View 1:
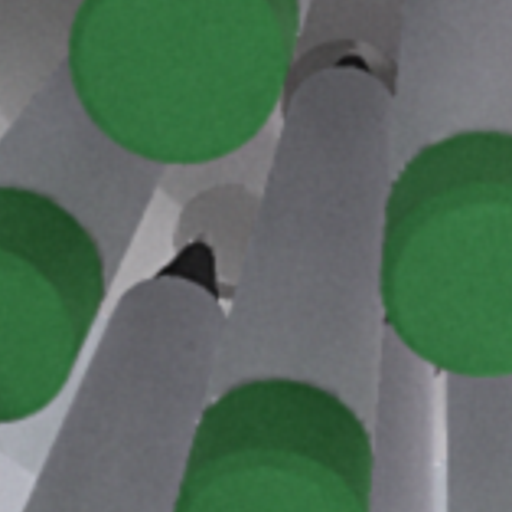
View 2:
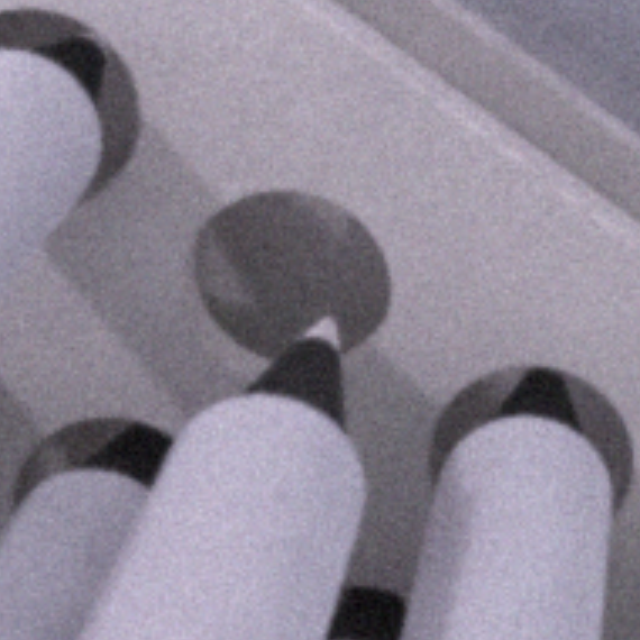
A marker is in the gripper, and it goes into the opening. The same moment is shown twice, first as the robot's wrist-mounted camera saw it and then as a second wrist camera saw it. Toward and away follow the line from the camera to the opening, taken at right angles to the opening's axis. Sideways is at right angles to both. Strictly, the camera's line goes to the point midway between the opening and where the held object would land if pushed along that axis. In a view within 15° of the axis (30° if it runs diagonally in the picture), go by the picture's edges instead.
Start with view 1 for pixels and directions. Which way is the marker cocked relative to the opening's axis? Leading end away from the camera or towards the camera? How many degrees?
Away, 1°
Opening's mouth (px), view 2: [286, 289]
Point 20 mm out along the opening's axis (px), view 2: [243, 381]
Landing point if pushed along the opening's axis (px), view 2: [331, 315]
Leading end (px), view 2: [327, 325]
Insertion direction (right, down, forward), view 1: [0.00, -0.25, 0.97]
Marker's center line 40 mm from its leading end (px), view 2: [241, 546]
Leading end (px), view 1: [206, 234]
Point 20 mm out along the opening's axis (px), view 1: [217, 305]

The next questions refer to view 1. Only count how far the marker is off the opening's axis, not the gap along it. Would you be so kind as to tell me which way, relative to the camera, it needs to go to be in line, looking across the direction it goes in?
Away from the camera

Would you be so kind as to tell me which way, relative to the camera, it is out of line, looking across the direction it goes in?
Toward the camera
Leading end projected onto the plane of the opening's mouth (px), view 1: [208, 227]
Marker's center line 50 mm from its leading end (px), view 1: [142, 408]
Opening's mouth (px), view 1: [236, 243]
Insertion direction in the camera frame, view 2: [0.00, -0.23, 0.97]
